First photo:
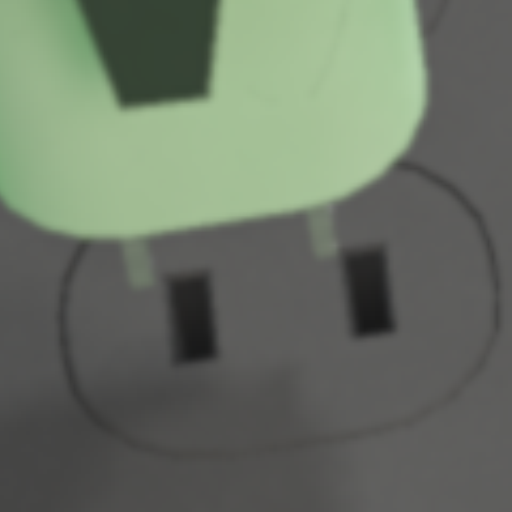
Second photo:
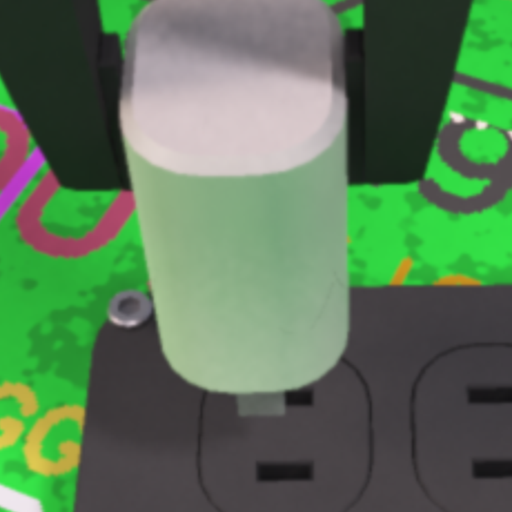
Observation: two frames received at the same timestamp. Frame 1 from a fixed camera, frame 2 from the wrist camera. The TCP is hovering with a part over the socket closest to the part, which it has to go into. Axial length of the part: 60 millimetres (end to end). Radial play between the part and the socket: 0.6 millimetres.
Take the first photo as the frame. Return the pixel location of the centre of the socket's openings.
[279, 303]
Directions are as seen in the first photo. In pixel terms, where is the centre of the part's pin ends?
[230, 239]
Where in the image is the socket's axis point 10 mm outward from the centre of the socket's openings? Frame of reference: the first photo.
[262, 221]
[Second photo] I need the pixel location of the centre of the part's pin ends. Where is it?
[262, 373]
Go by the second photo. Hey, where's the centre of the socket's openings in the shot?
[285, 433]
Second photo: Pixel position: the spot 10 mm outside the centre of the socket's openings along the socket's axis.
[282, 395]
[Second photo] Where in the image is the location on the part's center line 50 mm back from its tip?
[239, 126]
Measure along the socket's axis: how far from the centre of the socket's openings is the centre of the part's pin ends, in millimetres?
12 mm
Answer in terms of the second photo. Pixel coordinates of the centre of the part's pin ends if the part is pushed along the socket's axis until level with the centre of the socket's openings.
[267, 420]
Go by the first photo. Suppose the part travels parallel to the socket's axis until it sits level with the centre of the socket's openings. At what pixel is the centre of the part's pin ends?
[251, 339]
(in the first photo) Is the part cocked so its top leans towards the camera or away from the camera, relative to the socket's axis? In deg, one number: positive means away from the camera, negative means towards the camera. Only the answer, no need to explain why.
0
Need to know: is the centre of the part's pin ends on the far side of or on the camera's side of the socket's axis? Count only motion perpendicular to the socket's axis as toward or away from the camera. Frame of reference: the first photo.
Camera's side
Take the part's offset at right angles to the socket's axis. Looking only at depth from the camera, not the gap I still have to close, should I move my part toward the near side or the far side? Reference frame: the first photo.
Toward the far side.
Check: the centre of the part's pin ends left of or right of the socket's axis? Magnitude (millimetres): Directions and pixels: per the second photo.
Left, 3 mm
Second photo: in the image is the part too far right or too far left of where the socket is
too far left
